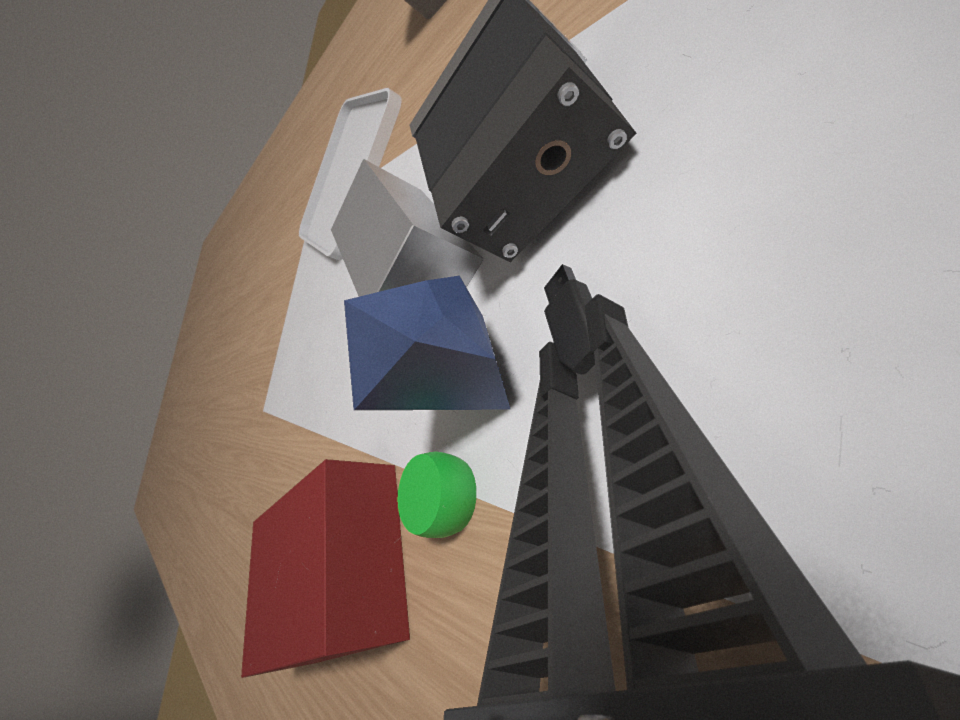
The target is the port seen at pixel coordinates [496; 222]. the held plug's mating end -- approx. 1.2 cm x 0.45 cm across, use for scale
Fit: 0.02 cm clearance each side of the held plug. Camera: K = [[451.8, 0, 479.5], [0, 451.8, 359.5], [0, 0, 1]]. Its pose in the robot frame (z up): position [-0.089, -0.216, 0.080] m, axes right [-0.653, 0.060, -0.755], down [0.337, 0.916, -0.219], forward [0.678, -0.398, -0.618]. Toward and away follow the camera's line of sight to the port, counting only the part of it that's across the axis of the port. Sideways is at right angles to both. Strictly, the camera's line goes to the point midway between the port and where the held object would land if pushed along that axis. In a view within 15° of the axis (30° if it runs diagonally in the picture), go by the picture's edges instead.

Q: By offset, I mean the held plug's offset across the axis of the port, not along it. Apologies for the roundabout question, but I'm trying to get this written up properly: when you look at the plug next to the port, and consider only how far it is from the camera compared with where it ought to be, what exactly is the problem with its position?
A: It's too far from the camera
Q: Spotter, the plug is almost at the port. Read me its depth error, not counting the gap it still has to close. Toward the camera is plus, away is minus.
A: -9.2 mm
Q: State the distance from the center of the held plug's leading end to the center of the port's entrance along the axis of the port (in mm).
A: 30.9 mm
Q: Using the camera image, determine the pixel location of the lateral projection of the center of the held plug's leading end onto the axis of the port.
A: (516, 277)
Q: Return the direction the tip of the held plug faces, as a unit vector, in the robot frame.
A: [0.28, -0.94, -0.17]
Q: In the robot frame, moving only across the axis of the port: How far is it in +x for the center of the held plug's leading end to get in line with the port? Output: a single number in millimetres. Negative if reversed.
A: +6.9
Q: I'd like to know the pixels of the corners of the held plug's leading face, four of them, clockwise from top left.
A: (561, 263), (571, 267), (552, 291), (543, 287)
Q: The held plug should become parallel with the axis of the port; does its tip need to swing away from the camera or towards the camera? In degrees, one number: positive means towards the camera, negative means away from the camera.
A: +9.9
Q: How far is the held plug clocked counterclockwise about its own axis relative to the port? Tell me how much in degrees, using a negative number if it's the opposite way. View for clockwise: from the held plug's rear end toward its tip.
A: +9.3
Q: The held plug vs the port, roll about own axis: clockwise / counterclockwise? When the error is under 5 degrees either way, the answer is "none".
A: Counterclockwise
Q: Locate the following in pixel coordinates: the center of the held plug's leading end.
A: (557, 277)
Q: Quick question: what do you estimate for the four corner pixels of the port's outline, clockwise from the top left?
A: (502, 208), (511, 213), (491, 235), (482, 231)
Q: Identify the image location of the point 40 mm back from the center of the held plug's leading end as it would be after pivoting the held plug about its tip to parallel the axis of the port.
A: (595, 365)
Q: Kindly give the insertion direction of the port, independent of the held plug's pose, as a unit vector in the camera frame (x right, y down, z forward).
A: [-0.22, -0.81, 0.55]
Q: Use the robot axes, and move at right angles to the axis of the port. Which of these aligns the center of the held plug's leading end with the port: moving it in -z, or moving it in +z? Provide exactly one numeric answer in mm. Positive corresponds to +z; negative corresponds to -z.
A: +14.6
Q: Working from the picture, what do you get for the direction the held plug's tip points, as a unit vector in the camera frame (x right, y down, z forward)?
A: [-0.11, -0.73, 0.67]
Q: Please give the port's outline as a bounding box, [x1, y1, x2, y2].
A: [482, 208, 511, 235]
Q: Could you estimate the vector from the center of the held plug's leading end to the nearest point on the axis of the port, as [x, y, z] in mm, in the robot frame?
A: [6.9, 1.7, 14.6]
